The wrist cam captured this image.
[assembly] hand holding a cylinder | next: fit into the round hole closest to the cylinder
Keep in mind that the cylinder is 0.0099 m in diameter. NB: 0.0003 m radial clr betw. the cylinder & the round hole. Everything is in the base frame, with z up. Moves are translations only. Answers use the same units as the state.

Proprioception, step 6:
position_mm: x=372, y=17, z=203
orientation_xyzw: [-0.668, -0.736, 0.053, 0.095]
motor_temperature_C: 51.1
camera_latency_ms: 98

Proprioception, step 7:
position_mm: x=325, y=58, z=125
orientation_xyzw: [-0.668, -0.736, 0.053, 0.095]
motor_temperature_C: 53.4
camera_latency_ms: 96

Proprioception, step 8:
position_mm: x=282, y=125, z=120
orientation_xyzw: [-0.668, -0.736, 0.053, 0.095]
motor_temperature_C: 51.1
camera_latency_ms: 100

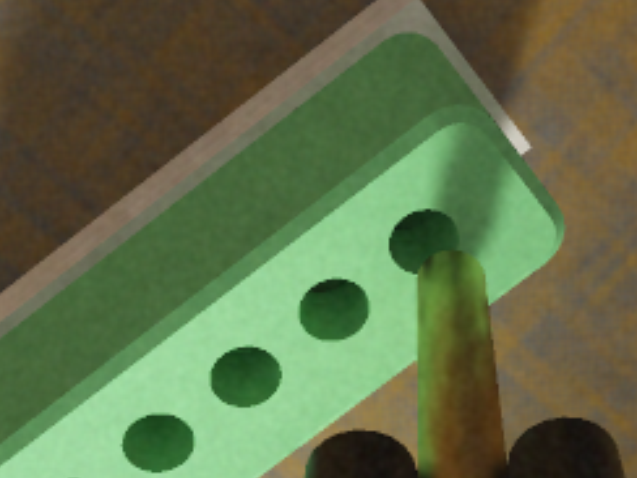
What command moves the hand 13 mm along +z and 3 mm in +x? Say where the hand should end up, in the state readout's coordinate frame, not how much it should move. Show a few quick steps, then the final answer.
Now at x=282, y=125, z=120
Move by x=3, y=0, z=13
x: 282 + 3 = 285
y: 125 + 0 = 125
z: 120 + 13 = 133
Final answer: x=285, y=125, z=133
